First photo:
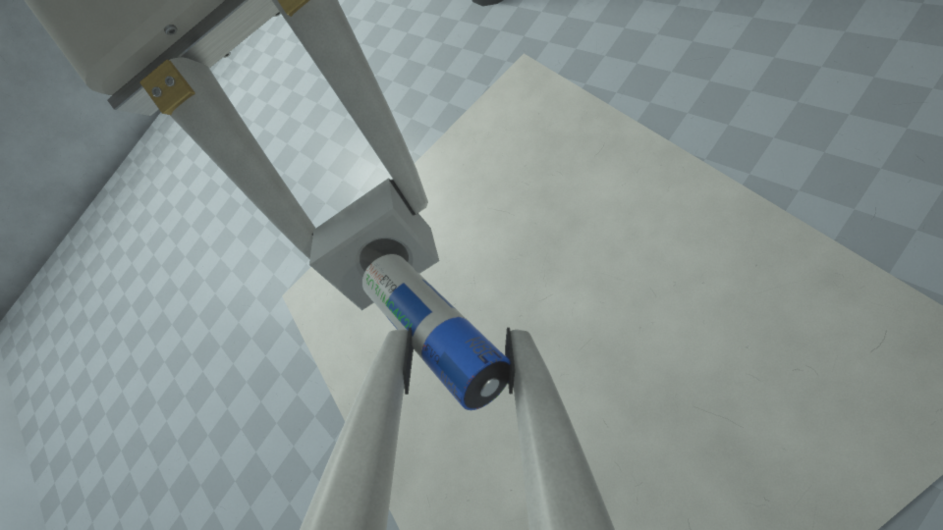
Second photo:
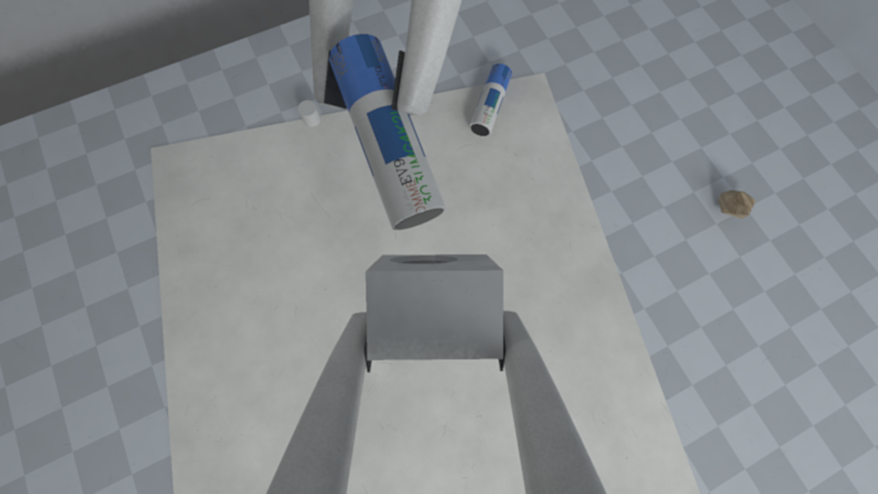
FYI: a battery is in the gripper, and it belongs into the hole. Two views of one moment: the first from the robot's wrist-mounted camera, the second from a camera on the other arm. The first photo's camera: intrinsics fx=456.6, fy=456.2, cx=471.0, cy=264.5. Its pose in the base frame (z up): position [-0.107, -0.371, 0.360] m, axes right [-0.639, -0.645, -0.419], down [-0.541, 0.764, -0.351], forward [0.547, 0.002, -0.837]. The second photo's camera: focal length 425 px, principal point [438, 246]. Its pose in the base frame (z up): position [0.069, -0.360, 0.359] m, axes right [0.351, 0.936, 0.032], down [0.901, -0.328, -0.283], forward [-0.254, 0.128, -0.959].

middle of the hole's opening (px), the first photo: [384, 261]
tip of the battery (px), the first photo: [385, 276]
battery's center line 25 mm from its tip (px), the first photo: [415, 308]
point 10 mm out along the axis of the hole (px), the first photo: [385, 274]
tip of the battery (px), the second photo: [419, 219]
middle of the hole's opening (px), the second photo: [423, 259]
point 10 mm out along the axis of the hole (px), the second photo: [423, 232]
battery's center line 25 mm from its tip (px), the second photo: [395, 157]
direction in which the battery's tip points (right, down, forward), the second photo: [0.36, 0.92, -0.13]
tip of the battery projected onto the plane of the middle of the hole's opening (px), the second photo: [419, 260]
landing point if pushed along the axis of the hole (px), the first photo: [383, 256]
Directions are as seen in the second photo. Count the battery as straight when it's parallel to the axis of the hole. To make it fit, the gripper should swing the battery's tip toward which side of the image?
Left
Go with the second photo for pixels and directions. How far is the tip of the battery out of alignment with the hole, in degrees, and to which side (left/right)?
20 degrees, right
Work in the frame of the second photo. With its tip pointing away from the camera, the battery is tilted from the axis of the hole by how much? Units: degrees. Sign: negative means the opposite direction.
-14
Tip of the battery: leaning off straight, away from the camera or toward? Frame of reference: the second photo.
Toward
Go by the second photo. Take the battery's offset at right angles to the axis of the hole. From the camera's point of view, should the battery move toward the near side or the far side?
Toward the far side.
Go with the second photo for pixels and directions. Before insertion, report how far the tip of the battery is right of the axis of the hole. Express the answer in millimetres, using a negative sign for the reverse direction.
-1.5
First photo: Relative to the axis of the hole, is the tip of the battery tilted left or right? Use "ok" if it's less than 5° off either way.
left
